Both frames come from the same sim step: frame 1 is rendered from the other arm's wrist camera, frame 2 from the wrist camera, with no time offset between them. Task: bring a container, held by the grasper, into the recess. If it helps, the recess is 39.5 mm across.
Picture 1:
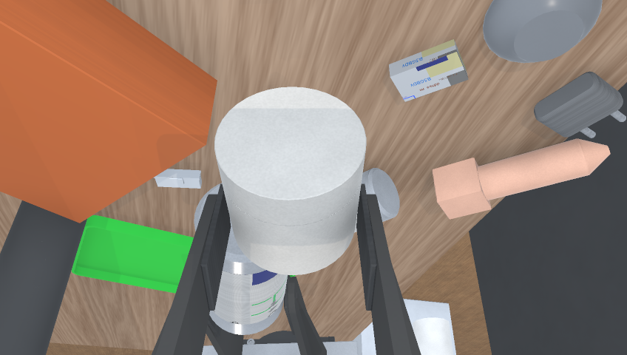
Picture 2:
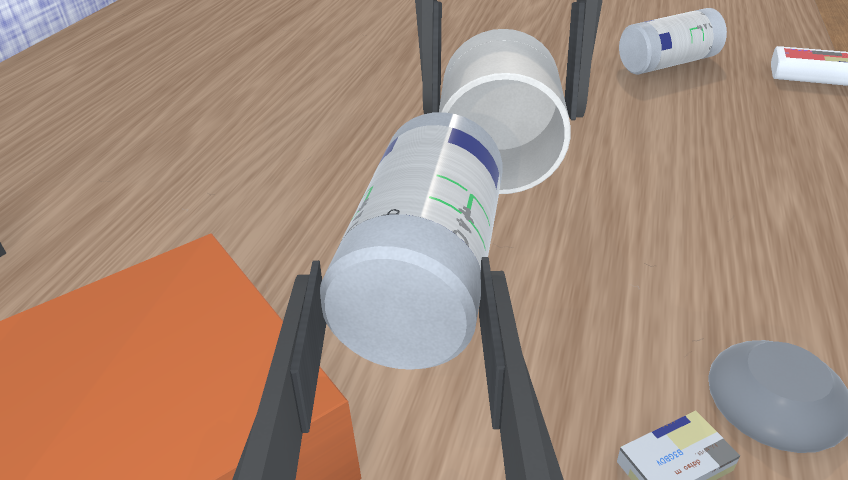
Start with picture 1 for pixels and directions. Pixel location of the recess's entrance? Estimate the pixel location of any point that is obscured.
x=294, y=220
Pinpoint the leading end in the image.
x=245, y=214
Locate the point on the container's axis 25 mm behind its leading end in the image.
x=245, y=248
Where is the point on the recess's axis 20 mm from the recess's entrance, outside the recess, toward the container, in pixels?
x=295, y=248
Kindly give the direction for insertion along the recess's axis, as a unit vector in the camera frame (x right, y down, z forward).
[0.00, -0.62, -0.79]
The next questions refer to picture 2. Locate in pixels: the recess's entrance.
x=502, y=137
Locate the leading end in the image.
x=444, y=163
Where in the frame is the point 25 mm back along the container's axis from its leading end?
x=431, y=204
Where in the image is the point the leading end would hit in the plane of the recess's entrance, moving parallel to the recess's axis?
x=445, y=154
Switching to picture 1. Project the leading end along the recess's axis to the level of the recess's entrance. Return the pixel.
x=243, y=204
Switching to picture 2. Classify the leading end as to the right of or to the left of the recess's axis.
Left
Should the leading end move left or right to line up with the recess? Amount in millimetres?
Right, 18.5 mm
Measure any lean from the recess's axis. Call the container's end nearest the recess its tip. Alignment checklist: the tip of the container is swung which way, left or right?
right
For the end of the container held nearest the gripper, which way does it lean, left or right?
left
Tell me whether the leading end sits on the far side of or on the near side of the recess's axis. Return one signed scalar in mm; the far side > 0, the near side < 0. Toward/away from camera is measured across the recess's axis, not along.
6.7
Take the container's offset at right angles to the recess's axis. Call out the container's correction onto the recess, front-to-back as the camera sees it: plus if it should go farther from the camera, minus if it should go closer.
-6.7 mm
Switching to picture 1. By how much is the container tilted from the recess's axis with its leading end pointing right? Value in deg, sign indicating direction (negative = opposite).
6
